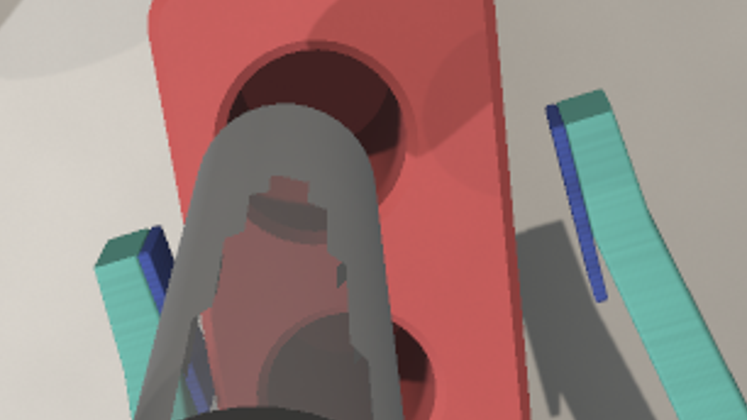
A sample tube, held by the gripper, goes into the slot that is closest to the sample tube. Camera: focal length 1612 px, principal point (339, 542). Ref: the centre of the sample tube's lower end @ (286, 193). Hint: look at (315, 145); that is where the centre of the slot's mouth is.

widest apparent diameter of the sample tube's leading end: 162 px
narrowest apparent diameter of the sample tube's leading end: 158 px
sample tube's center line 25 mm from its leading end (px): (283, 240)
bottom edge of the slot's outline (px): (316, 234)
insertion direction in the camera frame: [-0.02, -0.47, 0.88]
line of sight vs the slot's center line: 14°
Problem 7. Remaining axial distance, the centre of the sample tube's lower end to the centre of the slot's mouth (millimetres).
Hard to tell from nearly end-on: probably 0 to 22 mm. A side view would settle it.
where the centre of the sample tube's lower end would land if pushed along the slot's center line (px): (287, 162)
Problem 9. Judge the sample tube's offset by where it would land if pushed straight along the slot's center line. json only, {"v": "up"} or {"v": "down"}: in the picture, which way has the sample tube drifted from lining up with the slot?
{"v": "down"}
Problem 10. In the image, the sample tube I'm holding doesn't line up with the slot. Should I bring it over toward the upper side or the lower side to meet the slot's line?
upper
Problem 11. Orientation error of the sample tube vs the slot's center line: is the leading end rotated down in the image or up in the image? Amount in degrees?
1° down
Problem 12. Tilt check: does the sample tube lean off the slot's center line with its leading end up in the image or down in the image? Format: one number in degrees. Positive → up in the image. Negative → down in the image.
-1
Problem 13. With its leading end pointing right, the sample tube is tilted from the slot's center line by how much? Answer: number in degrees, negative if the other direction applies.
0
